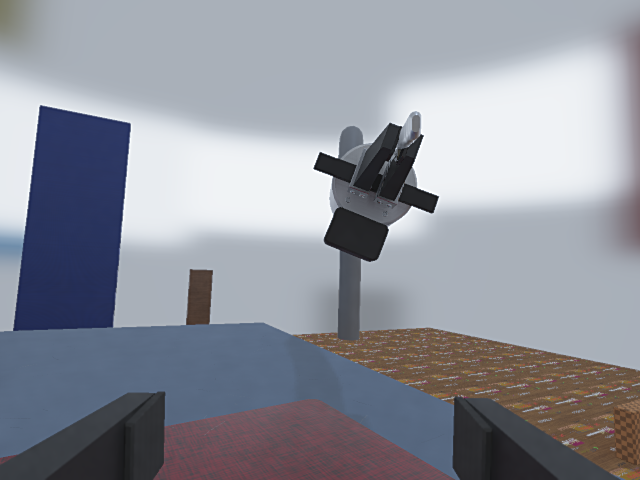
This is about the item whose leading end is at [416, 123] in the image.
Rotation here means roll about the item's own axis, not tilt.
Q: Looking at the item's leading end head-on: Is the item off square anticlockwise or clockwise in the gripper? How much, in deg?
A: Anticlockwise, 21°
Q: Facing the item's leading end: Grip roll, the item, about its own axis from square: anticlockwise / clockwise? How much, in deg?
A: Anticlockwise, 21°
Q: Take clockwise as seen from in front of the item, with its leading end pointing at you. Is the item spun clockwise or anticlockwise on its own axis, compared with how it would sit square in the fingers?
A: Anticlockwise
